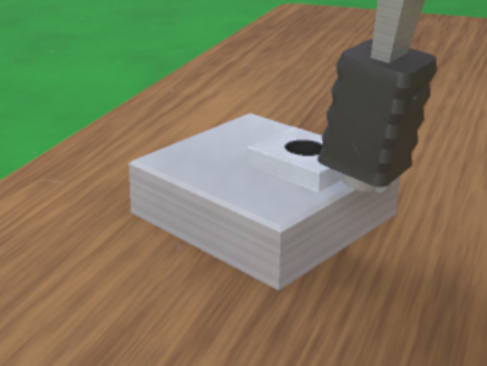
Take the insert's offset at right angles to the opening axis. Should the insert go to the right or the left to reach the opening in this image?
The left
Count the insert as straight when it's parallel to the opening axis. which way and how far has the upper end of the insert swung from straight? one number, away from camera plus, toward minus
-2.0°
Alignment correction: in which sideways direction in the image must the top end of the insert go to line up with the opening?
Left
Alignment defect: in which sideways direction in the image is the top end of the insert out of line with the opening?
Right
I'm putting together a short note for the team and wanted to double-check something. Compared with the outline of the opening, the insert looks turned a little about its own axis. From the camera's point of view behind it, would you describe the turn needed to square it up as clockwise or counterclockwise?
Clockwise
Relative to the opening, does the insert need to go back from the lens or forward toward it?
Back from the lens, 27.3 mm.
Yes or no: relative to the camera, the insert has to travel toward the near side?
No
